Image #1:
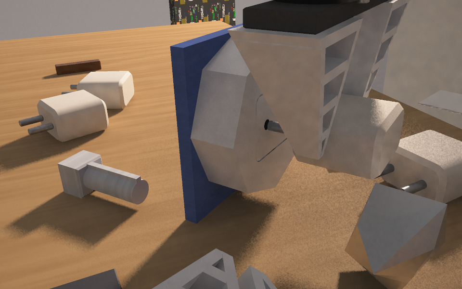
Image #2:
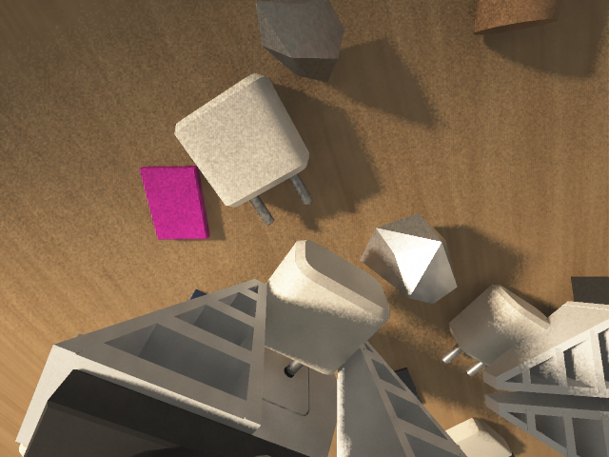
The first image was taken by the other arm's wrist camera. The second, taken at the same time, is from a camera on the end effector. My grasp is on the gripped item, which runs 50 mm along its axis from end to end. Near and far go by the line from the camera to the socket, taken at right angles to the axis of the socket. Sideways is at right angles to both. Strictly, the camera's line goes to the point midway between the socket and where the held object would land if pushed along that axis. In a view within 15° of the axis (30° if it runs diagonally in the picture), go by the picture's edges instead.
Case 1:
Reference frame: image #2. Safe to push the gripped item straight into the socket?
Yes. It's lined up and straight, so slide it straight in.
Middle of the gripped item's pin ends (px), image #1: [278, 118]
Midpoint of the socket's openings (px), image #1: [276, 117]
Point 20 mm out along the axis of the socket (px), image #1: [317, 125]
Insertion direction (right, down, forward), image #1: [-0.84, -0.22, 0.50]
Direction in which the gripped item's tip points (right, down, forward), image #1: [-0.84, -0.21, 0.50]
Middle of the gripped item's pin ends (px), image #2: [270, 361]
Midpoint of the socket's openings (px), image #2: [269, 363]
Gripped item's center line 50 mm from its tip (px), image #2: [345, 274]
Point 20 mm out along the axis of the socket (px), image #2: [296, 331]
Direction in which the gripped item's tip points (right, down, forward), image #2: [-0.55, 0.75, 0.36]
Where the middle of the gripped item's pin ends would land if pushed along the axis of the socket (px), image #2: [269, 363]
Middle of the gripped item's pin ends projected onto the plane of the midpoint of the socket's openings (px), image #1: [276, 117]
